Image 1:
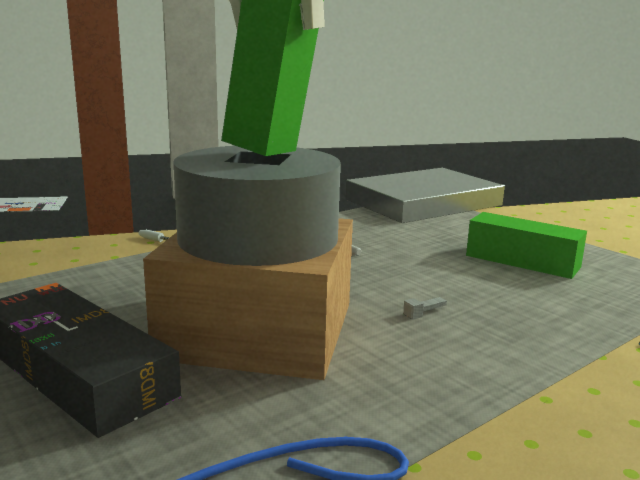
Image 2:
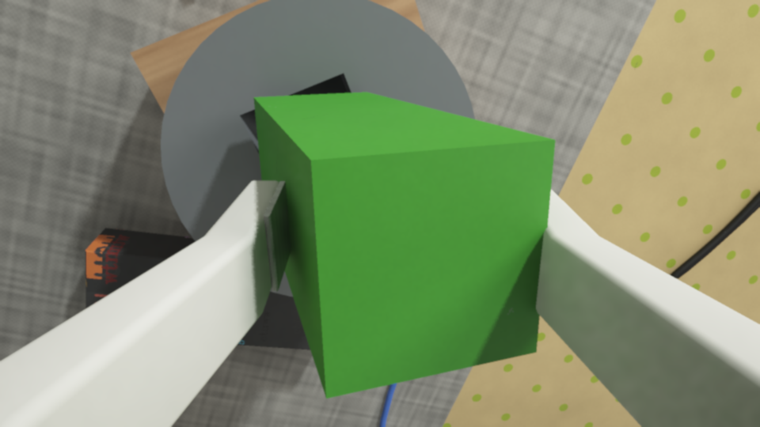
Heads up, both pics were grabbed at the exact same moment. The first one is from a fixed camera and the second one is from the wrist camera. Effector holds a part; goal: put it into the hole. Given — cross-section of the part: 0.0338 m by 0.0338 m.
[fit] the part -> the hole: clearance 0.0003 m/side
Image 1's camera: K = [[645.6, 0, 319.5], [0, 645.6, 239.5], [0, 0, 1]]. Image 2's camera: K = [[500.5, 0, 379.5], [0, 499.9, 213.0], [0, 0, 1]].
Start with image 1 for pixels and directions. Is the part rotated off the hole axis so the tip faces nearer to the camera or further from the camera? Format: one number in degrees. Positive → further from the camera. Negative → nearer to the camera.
+2.1

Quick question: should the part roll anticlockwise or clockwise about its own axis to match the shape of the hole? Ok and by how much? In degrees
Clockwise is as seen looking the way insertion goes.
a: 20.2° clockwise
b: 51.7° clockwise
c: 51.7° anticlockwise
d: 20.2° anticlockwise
d

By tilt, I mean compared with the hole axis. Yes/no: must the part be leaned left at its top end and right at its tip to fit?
yes

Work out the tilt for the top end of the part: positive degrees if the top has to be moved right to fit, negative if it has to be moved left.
-9.6°
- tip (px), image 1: (259, 146)
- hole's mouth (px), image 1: (258, 157)
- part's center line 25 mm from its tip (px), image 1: (265, 106)
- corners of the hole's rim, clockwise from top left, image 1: (224, 161), (240, 151), (291, 154), (279, 165)
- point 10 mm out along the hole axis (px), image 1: (258, 142)
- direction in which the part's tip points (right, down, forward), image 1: [-0.19, 0.92, 0.34]
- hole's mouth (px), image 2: (314, 144)
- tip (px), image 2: (315, 150)
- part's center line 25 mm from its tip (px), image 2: (333, 167)
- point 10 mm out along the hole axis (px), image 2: (315, 152)
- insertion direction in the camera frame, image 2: [-0.15, -0.37, 0.92]
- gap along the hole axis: 7.6 mm
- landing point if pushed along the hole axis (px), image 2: (314, 144)
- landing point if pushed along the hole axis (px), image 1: (259, 158)
